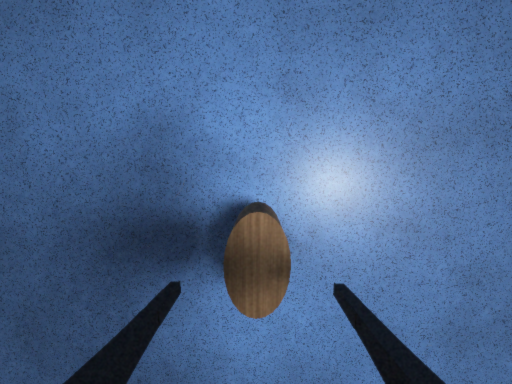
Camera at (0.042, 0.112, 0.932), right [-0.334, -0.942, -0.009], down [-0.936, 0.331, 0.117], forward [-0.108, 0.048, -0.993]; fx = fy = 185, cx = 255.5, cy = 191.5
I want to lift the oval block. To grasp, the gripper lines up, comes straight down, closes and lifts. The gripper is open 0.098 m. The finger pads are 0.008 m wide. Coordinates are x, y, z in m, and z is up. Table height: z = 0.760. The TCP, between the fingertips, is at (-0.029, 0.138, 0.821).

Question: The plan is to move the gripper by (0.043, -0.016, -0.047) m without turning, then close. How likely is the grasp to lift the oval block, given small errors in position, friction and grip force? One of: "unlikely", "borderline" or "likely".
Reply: unlikely

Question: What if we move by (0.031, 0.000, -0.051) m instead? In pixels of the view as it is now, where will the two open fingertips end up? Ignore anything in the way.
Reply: (191, 221) and (300, 222)

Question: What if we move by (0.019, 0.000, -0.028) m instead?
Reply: (186, 243) and (311, 244)
